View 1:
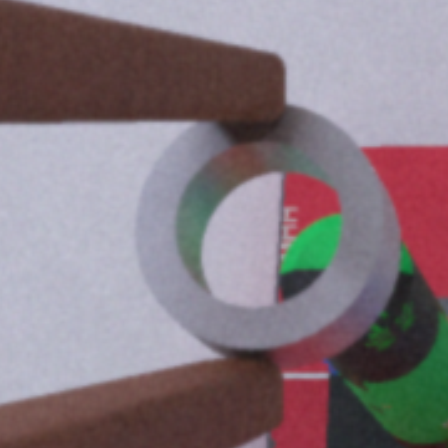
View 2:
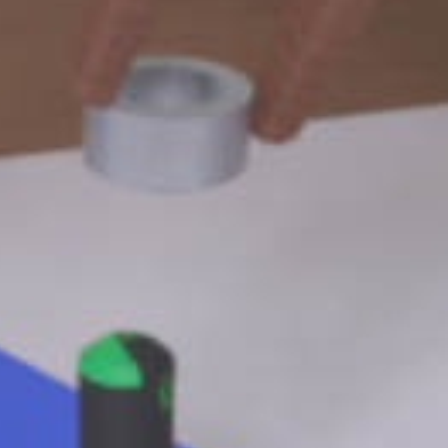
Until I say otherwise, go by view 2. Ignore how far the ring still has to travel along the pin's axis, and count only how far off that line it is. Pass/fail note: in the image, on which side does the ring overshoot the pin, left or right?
Right
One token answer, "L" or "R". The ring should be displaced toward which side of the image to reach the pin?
L
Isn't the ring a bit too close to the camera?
No
